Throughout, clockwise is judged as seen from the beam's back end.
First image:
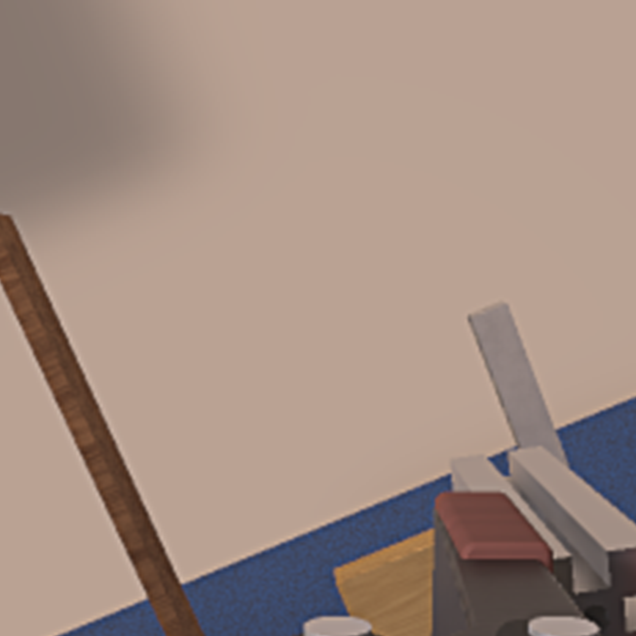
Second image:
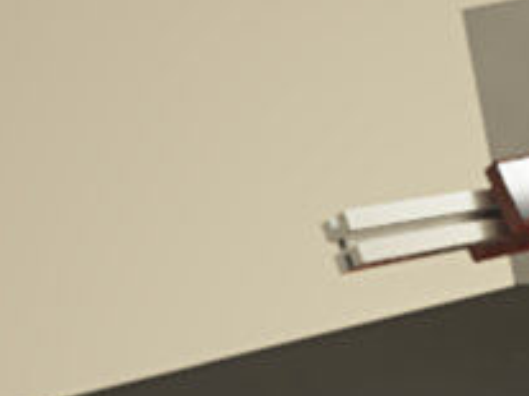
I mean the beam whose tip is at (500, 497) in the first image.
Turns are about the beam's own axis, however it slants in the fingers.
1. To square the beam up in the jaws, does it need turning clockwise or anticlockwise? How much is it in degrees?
clockwise, 8°
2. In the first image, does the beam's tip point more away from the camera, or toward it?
away
